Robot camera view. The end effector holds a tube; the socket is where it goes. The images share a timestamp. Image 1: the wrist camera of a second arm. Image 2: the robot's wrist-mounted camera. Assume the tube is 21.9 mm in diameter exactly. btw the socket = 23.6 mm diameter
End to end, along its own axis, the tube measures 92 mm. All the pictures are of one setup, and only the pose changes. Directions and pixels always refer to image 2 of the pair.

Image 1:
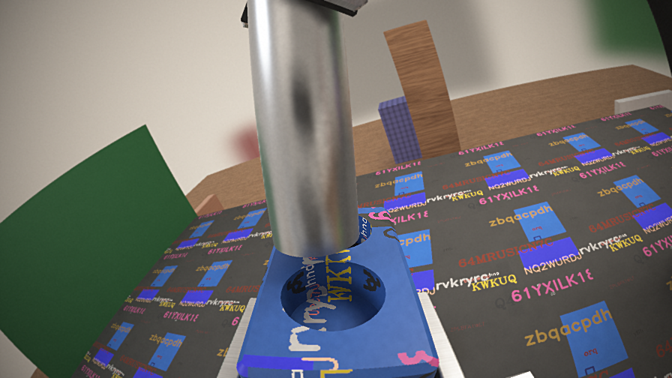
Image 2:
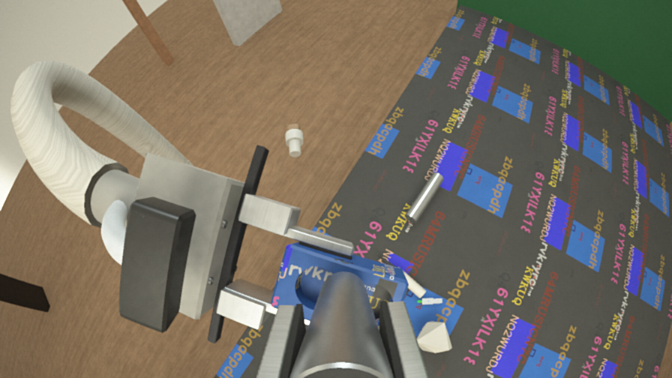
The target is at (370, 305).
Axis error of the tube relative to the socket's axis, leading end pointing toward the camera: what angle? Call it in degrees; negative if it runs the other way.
-2
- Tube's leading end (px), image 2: (343, 293)
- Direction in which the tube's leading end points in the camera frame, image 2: [0.03, 0.11, 0.99]

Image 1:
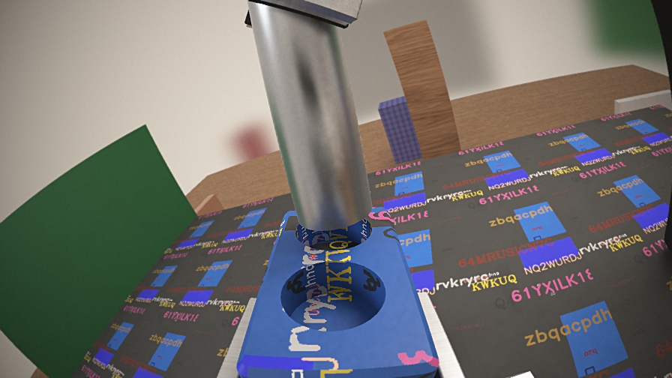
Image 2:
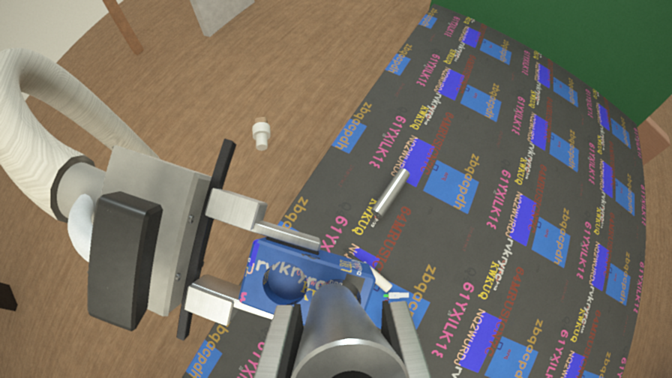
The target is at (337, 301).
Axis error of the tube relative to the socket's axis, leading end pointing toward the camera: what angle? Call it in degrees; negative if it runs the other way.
-8
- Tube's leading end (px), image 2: (333, 305)
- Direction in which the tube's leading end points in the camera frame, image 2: [-0.04, 0.22, 0.98]

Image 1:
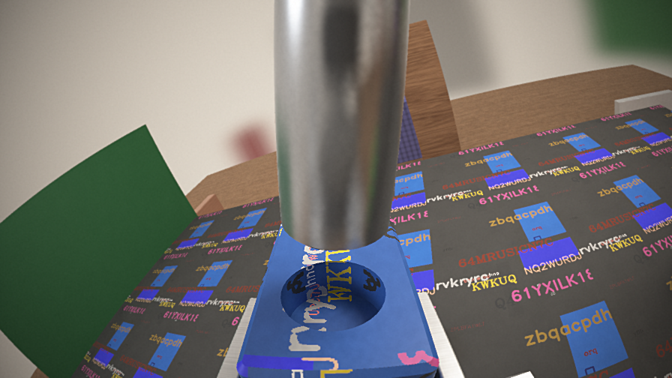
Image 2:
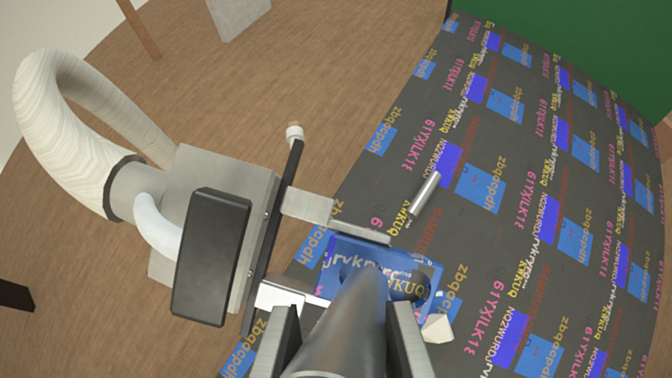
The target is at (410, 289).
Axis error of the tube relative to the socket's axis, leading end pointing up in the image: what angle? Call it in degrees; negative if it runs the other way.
3
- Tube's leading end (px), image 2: (366, 287)
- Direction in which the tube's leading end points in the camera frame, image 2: [0.19, 0.05, 0.98]

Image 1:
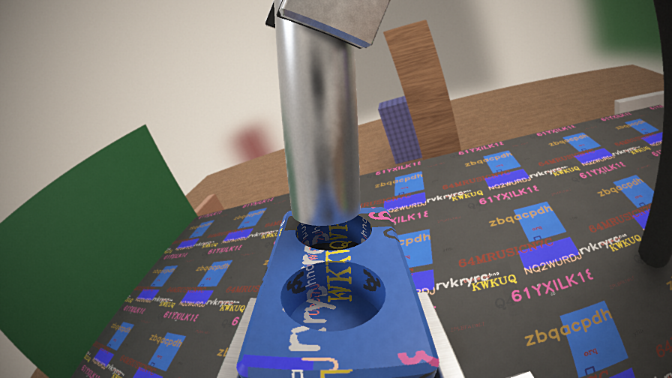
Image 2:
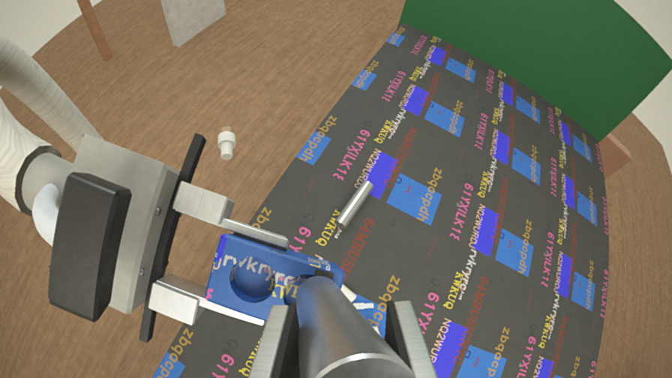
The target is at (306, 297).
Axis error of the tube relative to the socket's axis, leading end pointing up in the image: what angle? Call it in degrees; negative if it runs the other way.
0
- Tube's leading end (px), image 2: (318, 297)
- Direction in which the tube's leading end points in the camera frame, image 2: [-0.15, 0.15, 0.98]

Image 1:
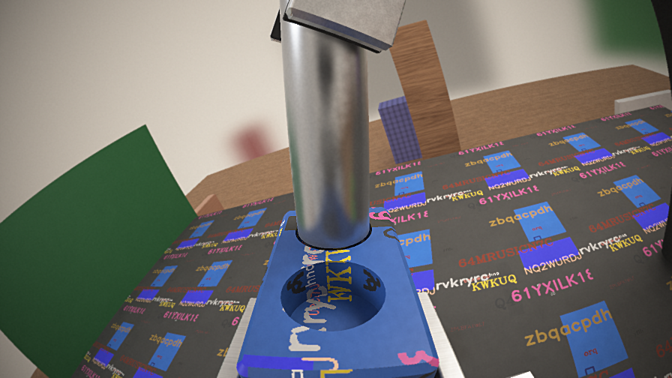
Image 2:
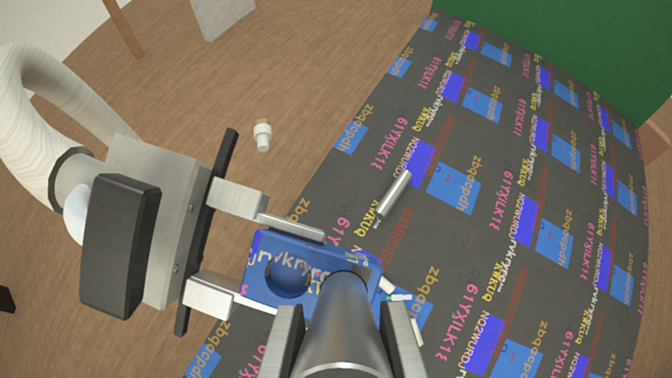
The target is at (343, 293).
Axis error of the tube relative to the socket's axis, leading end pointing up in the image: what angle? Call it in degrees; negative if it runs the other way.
0
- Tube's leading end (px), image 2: (343, 293)
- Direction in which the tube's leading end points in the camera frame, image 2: [0.03, 0.11, 0.99]

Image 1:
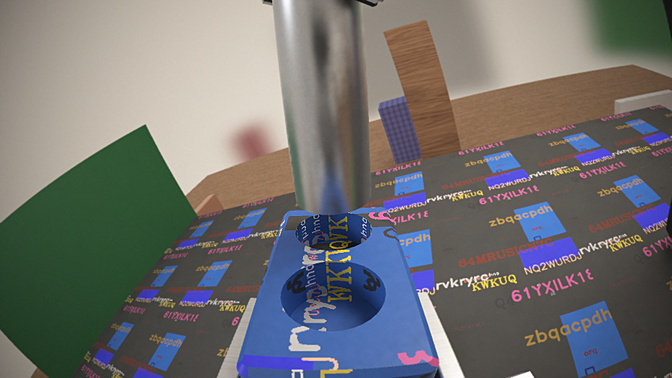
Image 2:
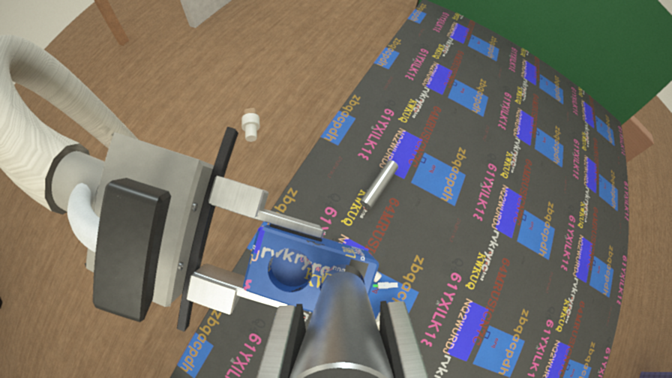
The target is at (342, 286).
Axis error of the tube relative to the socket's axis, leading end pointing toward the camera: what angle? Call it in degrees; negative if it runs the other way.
-3
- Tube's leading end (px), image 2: (343, 293)
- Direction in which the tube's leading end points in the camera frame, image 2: [0.03, 0.11, 0.99]
